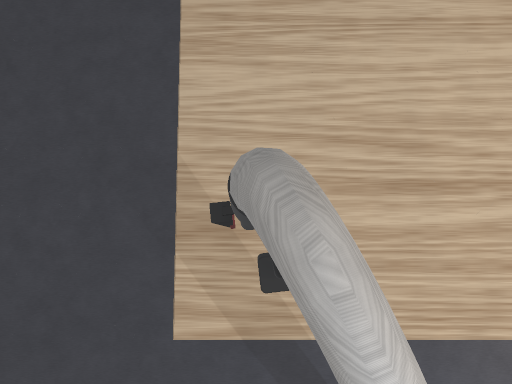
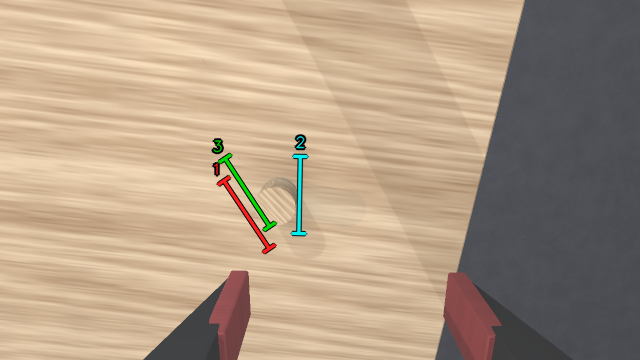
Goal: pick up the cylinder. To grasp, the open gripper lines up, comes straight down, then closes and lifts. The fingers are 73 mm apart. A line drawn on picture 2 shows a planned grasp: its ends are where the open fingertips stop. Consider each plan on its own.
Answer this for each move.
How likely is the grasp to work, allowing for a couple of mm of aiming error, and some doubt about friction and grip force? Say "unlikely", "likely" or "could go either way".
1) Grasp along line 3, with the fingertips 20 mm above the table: unlikely
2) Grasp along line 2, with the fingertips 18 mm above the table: unlikely
